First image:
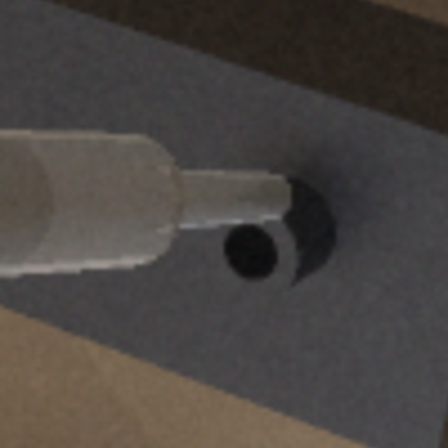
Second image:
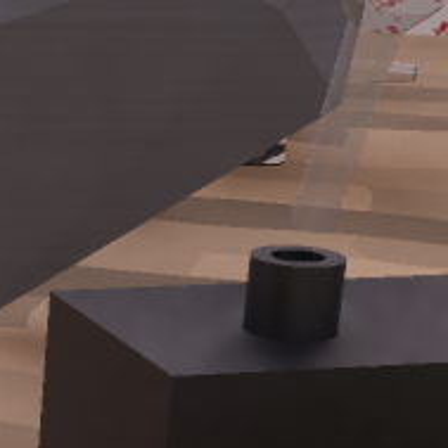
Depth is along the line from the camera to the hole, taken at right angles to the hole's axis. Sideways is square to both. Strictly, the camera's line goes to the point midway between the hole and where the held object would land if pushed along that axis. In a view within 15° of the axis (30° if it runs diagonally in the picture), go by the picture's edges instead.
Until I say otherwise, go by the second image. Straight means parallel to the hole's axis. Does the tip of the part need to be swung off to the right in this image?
Yes.

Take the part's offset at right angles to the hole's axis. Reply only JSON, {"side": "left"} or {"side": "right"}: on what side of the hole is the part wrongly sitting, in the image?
{"side": "right"}

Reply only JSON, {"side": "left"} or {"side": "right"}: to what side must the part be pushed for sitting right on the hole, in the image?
{"side": "left"}

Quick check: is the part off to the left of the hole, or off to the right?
It's off to the right.

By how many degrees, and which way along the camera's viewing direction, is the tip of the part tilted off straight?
12° away from the camera

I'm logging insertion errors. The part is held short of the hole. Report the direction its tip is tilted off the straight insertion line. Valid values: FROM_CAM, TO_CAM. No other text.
FROM_CAM

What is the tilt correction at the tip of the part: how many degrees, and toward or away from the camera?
12° toward the camera

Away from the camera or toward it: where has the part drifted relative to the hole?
Toward it
